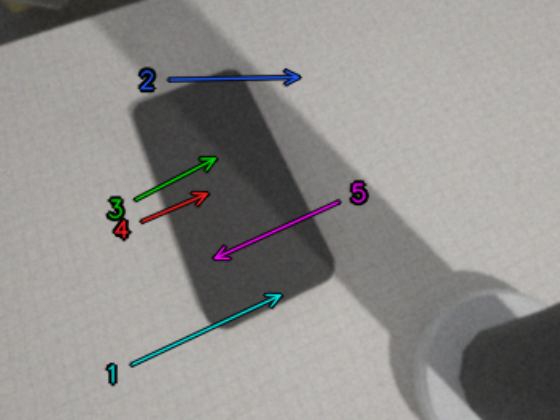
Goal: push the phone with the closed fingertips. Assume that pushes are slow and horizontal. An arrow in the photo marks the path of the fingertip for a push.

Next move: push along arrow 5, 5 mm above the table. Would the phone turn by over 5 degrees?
Yes

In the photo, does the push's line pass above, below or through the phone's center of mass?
Below it

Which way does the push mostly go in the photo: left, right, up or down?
left
